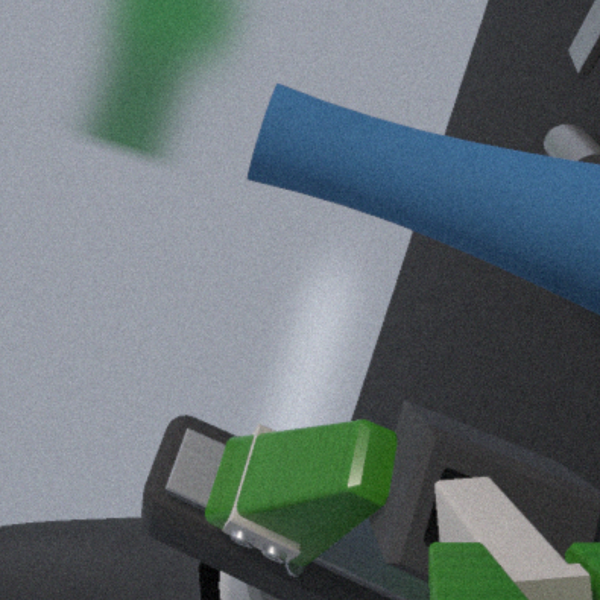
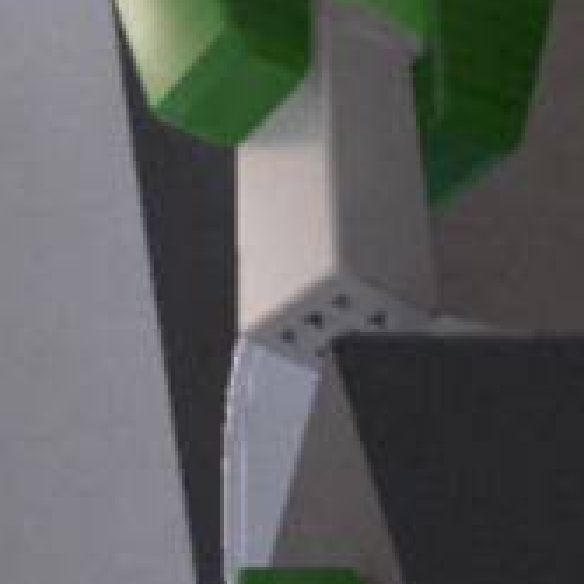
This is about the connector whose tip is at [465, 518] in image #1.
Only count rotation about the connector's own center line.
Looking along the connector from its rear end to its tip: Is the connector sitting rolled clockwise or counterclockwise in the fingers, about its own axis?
counterclockwise
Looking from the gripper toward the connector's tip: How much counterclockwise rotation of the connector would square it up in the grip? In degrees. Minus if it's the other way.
-5.0
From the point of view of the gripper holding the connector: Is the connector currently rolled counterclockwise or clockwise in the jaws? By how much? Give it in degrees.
5.0 degrees counterclockwise
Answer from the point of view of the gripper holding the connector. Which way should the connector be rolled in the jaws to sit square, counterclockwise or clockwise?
clockwise
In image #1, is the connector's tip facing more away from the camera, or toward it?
away
